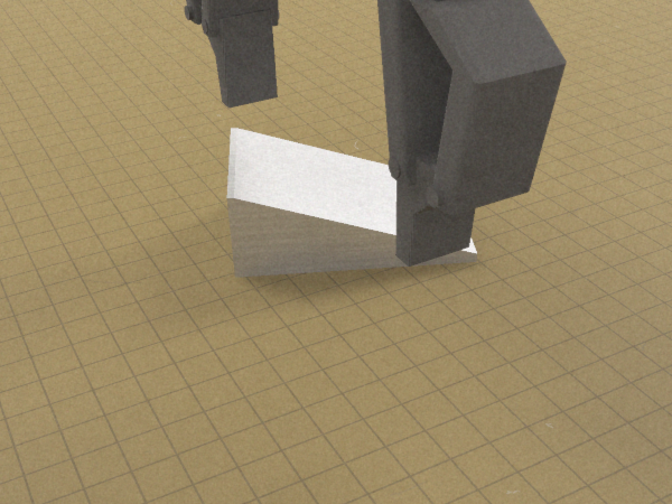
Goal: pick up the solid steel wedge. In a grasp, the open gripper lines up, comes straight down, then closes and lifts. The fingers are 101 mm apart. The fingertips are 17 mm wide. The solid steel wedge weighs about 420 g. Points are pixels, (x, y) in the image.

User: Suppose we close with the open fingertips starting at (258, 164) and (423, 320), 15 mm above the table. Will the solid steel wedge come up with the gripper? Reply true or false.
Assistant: false
